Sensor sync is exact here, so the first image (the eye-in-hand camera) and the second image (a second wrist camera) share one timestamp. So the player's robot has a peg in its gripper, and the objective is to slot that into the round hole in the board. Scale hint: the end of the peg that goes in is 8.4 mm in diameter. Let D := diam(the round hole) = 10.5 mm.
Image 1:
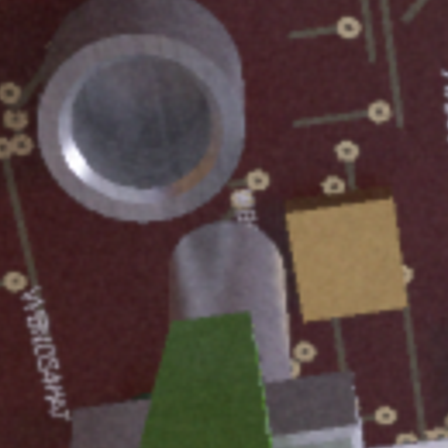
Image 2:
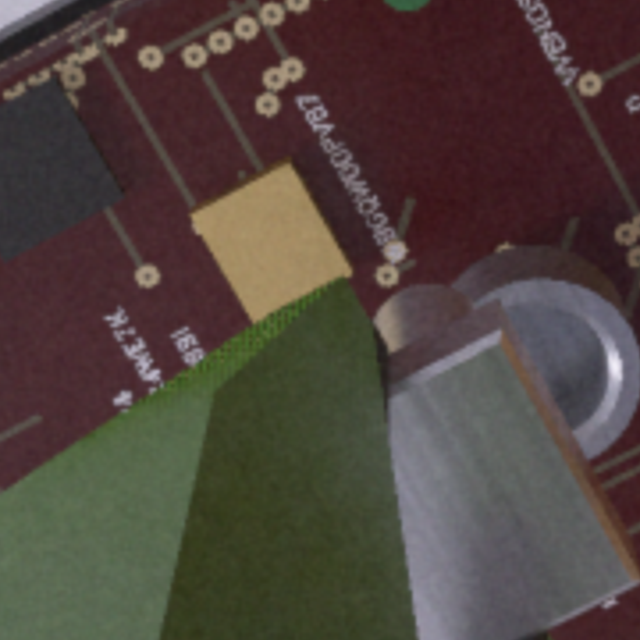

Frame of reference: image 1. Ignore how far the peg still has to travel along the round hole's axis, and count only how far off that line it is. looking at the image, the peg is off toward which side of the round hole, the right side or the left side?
the right side
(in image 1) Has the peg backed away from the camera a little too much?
Yes
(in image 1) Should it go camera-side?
Yes.
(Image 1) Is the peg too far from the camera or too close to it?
Too far from the camera, by 8 mm.
